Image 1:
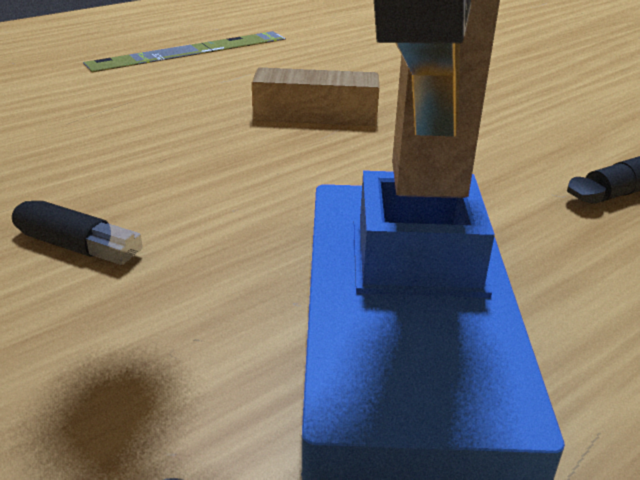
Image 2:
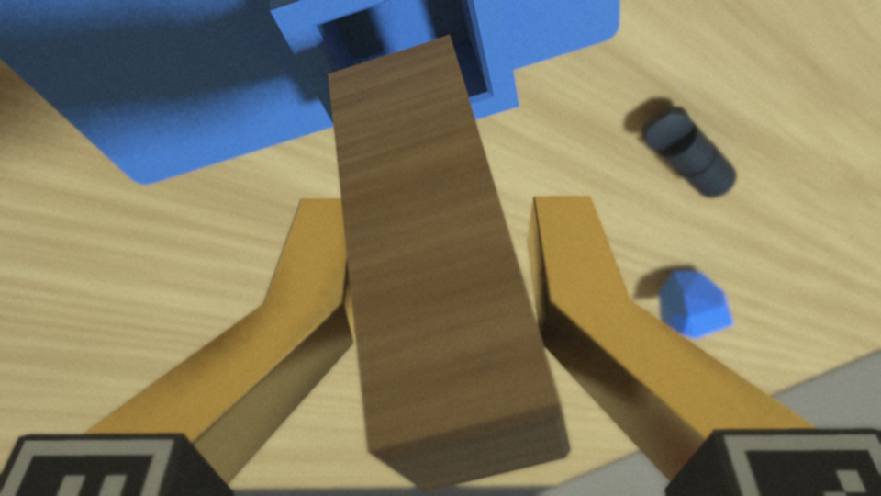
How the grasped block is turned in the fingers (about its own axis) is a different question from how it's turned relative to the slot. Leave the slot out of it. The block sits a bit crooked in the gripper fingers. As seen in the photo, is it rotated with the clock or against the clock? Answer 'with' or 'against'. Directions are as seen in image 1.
against

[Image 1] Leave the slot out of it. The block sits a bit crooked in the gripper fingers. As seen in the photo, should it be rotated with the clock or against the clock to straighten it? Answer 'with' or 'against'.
with

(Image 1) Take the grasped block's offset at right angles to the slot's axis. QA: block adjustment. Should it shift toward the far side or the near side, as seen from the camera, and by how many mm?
Far side, 2.1 mm

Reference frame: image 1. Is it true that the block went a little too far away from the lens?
No
